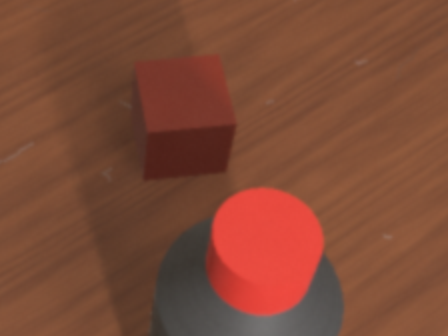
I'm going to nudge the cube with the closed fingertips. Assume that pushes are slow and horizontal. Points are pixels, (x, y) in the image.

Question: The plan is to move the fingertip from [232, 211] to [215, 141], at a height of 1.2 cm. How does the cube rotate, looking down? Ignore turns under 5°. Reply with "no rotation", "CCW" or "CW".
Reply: CCW
